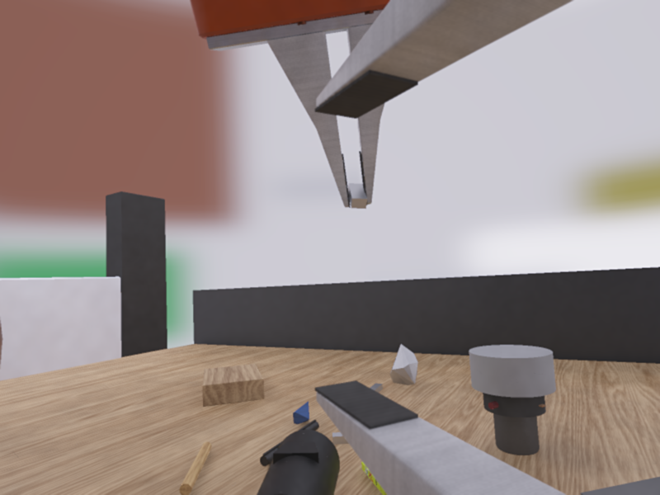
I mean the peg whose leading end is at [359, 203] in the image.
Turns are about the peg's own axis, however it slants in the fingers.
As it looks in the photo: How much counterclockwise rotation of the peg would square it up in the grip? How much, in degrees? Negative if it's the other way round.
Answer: 11
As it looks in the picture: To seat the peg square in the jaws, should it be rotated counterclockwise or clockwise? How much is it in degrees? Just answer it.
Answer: 11 degrees counterclockwise
